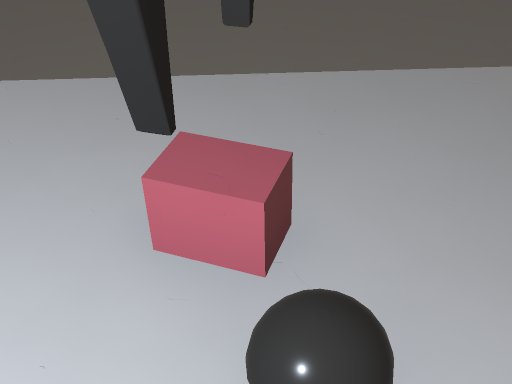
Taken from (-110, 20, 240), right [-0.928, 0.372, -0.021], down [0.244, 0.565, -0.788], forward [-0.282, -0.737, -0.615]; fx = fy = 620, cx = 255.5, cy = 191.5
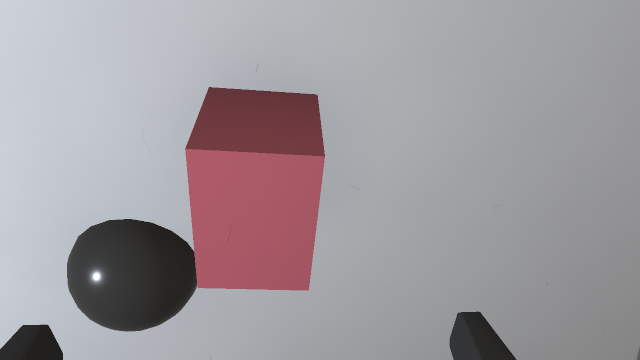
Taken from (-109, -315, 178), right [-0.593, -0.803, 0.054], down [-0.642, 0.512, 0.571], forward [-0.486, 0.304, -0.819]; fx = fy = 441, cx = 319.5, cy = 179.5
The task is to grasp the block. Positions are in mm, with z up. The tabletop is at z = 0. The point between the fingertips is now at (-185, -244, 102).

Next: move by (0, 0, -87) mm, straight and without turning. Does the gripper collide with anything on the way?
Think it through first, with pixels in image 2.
Path of the gripper's tip: (259, 333) to (271, 161)
Height above the table: 102 mm to 15 mm
Nothing is in the way.
Answer: No.
